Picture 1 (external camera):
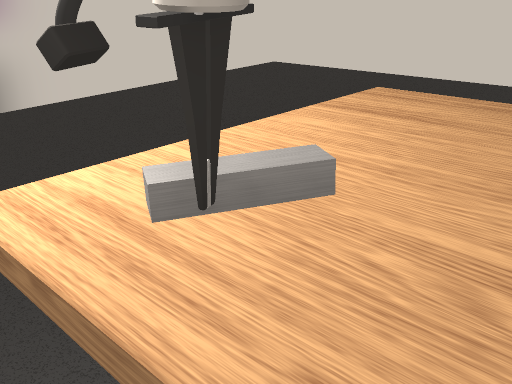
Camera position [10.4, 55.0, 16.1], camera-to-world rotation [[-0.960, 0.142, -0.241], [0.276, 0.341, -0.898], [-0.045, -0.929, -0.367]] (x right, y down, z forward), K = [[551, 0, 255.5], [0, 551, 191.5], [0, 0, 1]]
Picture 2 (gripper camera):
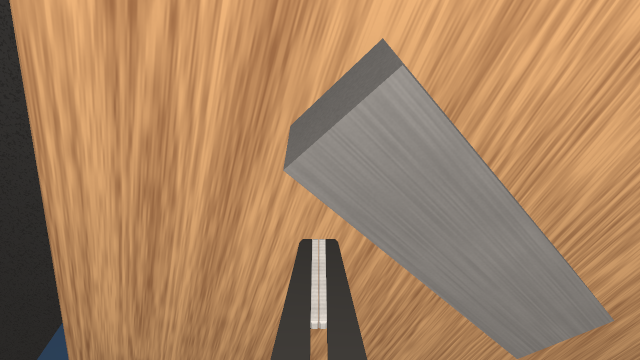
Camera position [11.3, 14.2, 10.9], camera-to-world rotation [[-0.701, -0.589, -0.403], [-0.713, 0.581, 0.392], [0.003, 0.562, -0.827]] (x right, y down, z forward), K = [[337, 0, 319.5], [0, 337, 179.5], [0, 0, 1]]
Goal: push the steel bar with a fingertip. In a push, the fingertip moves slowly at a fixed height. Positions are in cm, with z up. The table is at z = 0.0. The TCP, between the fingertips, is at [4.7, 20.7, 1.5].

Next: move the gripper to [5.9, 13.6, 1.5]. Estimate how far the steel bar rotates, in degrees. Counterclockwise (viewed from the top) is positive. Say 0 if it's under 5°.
-38

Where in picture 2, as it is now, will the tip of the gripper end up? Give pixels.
[465, 95]
